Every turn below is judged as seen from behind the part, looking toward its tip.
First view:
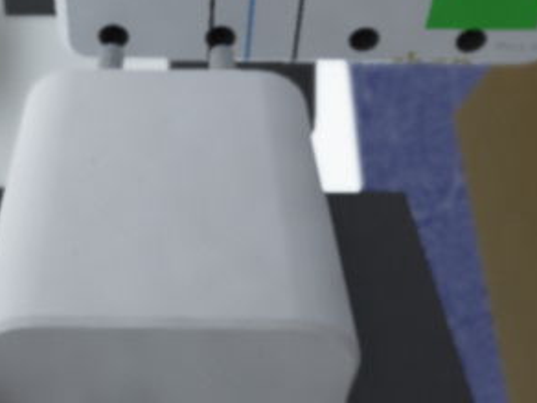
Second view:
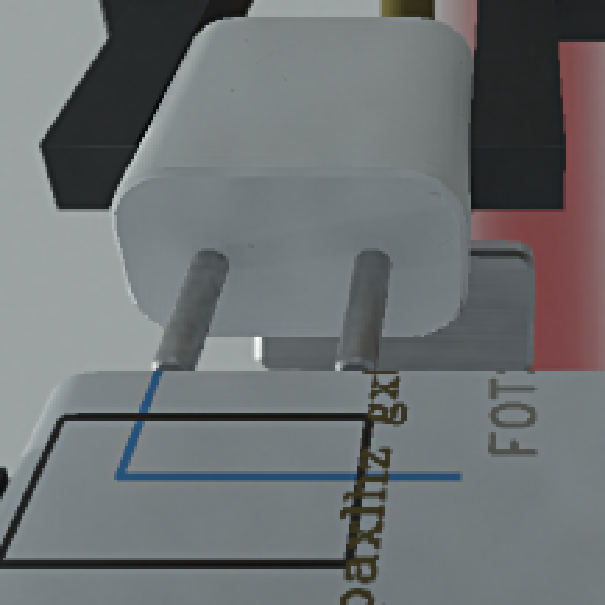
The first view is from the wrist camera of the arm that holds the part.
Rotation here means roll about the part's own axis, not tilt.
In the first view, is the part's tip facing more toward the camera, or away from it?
away
